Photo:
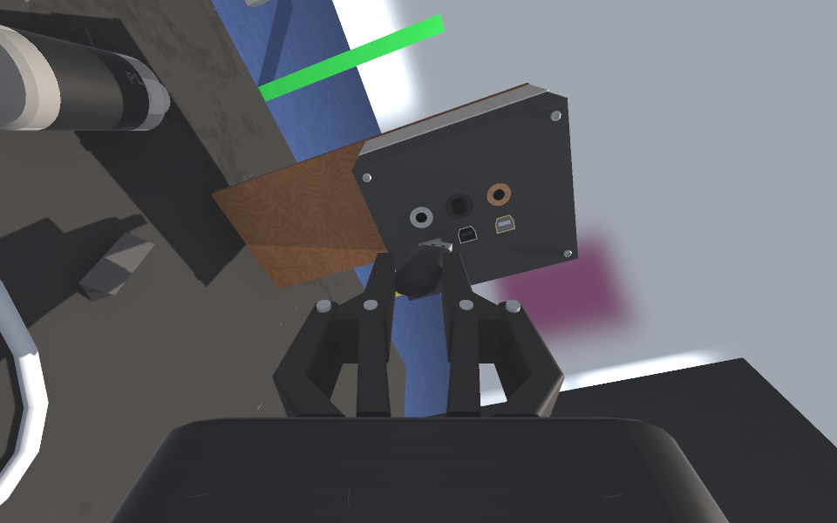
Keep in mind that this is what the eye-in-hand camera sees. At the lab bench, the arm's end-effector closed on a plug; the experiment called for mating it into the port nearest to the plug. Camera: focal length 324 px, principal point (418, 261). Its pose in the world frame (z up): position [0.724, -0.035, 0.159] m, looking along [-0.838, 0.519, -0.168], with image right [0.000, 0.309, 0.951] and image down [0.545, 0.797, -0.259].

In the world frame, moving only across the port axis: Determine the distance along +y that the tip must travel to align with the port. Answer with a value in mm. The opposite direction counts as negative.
0.0
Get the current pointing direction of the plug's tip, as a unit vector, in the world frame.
[-0.94, 0.23, 0.26]
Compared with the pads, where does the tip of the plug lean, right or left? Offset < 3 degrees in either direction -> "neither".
Right
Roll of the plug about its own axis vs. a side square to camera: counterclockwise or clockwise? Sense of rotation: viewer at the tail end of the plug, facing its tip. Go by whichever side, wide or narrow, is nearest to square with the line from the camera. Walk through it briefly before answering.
Across its tip, its midline runs from (430, 244) to (452, 247)
Square to the camera, that would run from (431, 238) to (450, 252)
So it's rolled about 30° counterclockwise
Final answer: Counterclockwise
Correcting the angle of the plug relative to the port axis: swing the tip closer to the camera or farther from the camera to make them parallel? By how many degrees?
10 degrees closer
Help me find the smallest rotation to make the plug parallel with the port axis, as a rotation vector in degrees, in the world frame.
[0, -15, 13]
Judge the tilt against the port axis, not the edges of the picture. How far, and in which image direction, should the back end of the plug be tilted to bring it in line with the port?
18° to the right
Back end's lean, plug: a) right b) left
b
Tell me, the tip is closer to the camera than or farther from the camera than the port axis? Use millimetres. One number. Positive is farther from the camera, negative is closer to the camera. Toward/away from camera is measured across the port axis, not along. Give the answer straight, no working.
-1.1
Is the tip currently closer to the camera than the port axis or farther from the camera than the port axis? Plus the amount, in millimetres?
1.1 mm closer
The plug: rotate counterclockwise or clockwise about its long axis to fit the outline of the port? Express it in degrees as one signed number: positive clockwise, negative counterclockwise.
-18
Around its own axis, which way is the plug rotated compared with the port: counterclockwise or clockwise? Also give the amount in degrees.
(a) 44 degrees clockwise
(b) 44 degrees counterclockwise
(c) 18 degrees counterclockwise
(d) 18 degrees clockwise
d
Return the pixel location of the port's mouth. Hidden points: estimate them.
(430, 244)
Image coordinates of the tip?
(441, 245)
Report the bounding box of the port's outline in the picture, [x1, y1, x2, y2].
[418, 237, 443, 251]
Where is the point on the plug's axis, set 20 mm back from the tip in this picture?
(429, 260)
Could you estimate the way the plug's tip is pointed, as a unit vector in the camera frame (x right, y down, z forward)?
[0.32, -0.40, 0.86]
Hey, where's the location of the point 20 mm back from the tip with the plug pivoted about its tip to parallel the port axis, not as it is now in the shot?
(443, 267)
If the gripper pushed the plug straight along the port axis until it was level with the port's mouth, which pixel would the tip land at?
(440, 241)
